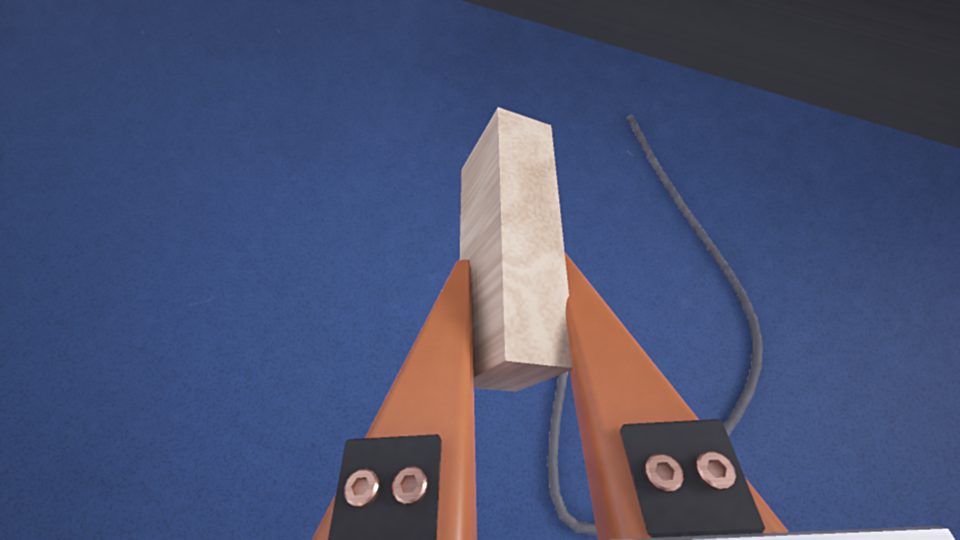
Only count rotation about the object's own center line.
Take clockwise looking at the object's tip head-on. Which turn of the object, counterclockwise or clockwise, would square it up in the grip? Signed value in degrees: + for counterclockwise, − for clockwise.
-27

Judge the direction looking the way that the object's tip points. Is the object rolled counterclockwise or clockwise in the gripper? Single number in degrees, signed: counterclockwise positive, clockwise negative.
-27
